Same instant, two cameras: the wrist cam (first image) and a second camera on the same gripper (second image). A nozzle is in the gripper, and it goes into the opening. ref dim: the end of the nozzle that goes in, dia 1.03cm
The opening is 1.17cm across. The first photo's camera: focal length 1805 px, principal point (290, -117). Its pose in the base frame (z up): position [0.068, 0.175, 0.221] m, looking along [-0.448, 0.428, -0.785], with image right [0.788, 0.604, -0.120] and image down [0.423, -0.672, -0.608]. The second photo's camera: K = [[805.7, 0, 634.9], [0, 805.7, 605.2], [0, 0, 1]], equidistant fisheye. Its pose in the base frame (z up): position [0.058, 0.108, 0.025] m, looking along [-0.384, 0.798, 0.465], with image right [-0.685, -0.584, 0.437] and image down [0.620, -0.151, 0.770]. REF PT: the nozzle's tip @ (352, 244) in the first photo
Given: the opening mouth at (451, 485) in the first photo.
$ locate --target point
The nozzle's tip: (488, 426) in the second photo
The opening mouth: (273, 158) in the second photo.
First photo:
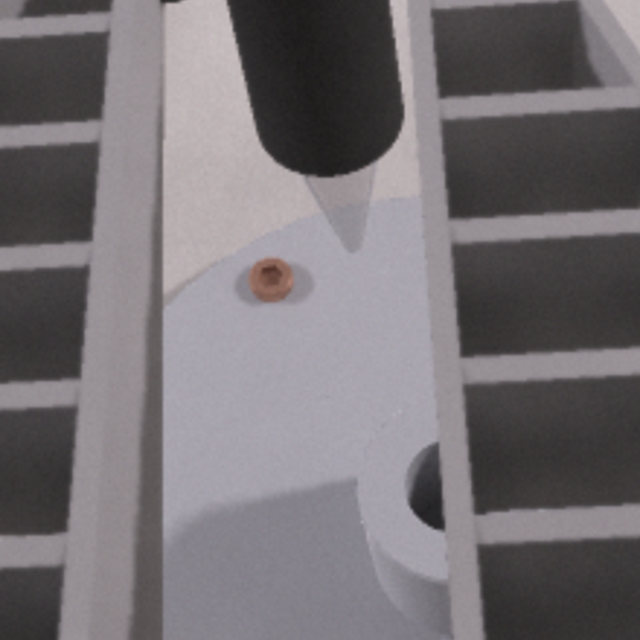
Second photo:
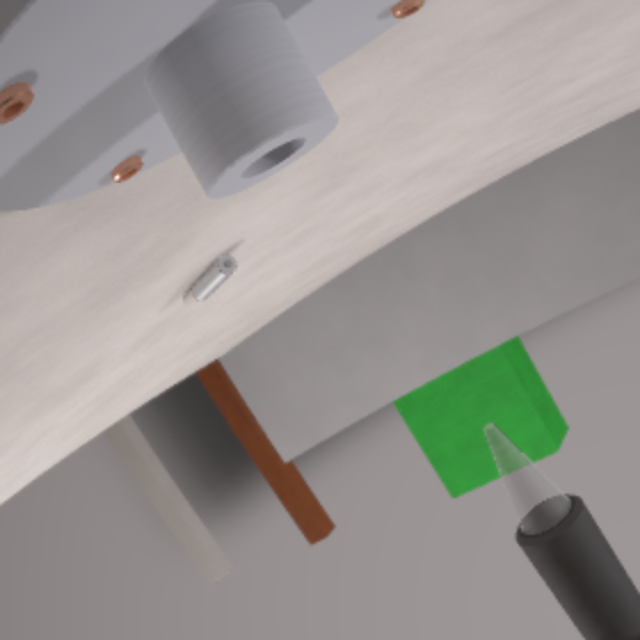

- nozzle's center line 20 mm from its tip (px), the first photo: (331, 124)
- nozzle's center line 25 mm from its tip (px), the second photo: (558, 535)
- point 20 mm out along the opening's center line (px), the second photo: (333, 261)
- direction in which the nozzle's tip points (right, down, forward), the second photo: [-0.43, -0.69, -0.58]
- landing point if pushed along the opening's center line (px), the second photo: (319, 135)
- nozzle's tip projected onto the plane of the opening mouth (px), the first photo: (394, 447)
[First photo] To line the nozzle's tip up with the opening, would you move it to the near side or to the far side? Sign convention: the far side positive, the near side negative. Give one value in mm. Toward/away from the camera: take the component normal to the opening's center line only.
-6.0
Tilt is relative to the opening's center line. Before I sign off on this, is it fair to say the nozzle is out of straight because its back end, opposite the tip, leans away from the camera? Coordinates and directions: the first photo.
Yes
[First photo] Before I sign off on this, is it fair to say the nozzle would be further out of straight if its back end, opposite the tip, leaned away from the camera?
Yes
